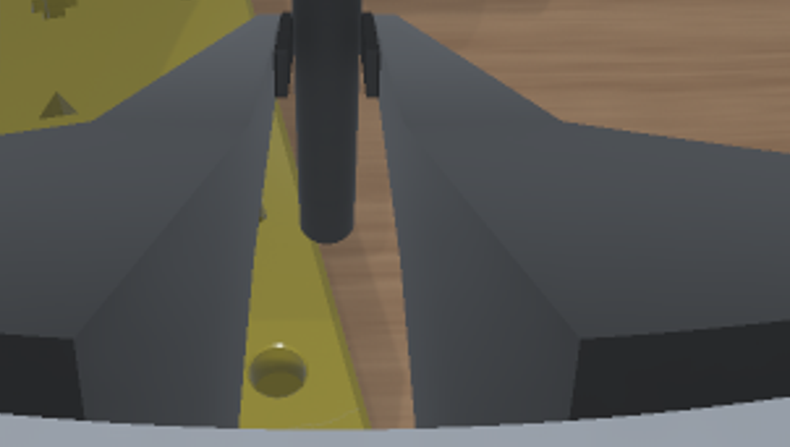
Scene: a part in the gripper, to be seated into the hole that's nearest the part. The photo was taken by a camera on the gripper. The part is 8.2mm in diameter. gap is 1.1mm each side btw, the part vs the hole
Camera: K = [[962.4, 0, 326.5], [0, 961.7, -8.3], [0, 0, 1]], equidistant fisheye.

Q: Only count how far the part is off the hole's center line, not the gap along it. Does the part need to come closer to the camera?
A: Yes.
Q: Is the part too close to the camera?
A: No.
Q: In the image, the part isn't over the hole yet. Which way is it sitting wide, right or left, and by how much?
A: Right, 9.2 mm
